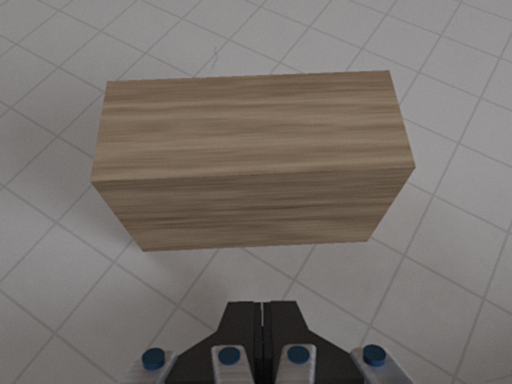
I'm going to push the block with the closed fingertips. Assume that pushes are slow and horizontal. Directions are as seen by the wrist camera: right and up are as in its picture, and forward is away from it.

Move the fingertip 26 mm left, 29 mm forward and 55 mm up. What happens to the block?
It slides, and turns clockwise by about 40° (seen from above).
